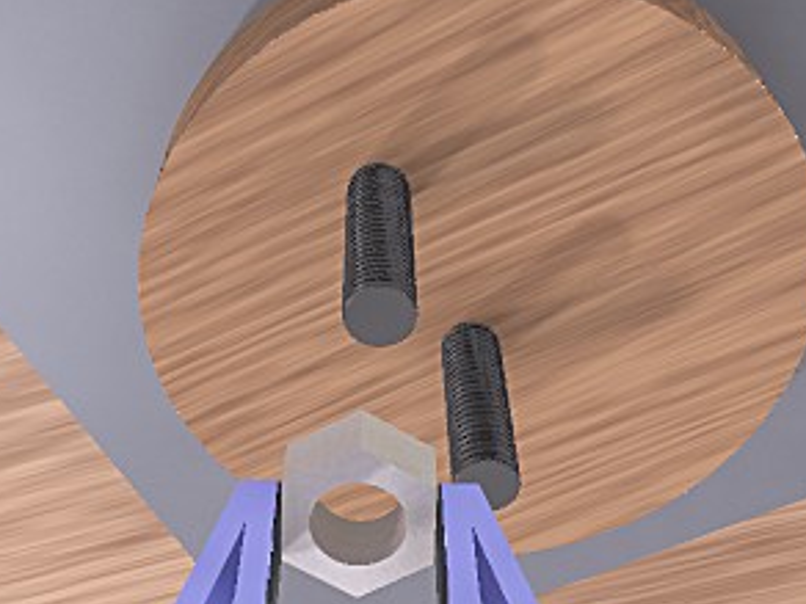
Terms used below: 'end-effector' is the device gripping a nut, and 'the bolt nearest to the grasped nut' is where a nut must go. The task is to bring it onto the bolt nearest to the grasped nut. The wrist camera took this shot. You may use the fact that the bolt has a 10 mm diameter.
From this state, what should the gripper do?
Tilt the nut's tail end 9° farther from the camera, pivoting on its leading end. Move the nut 0.23 cm right and 0.22 cm closer to the camera. Then slide it straight on.

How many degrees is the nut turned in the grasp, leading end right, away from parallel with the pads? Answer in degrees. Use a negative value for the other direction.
1
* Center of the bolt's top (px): (379, 317)
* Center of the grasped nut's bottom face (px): (360, 481)
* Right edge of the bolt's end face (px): (416, 317)
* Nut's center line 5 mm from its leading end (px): (359, 506)
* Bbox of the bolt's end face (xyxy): [342, 286, 416, 348]
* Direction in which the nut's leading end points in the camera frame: [0.03, -0.42, 0.91]
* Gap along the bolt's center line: 2.99 cm
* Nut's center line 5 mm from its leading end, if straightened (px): (359, 512)
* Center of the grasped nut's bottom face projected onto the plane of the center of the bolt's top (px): (362, 332)
